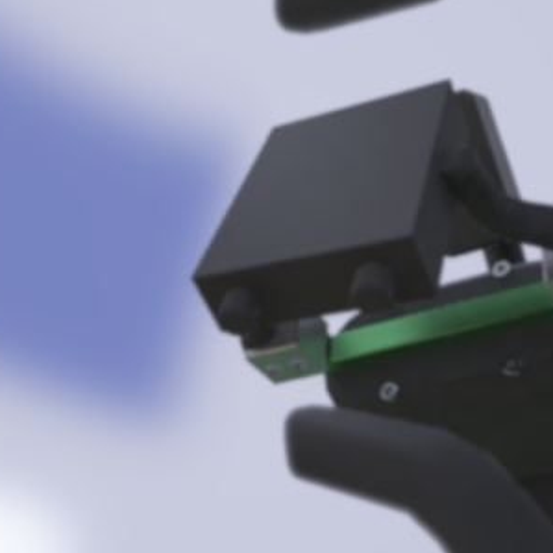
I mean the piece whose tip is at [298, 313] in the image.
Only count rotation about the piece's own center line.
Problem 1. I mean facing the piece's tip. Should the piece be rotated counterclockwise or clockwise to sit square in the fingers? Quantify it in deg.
Counterclockwise, 5°

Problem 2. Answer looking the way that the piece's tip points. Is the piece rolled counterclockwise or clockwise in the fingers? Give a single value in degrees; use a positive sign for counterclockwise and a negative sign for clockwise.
5
